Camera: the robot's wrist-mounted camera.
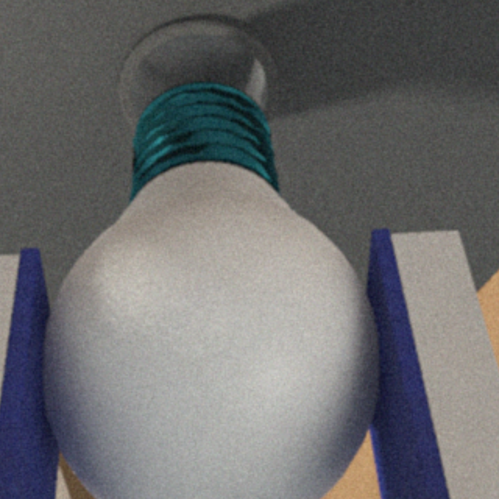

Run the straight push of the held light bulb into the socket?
Yes. It's lined up and straight, so push it straight in.
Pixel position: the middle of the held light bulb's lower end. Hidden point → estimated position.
[202, 136]
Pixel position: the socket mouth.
[199, 93]
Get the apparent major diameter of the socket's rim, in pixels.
137 px
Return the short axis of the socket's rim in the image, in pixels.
115 px
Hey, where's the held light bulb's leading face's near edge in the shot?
[201, 82]
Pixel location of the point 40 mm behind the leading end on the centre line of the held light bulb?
[213, 391]
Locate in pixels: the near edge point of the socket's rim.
[197, 33]
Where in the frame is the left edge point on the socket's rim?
[131, 94]
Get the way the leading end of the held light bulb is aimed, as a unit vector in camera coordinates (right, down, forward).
[-0.08, -0.51, 0.86]
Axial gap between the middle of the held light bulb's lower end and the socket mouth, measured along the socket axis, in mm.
10 mm
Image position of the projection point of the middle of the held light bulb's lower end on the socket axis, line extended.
[200, 135]
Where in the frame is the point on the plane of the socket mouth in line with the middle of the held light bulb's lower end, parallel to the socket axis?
[201, 93]
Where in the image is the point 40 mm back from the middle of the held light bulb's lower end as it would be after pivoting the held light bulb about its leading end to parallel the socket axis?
[209, 389]
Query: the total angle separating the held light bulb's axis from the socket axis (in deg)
1 degree
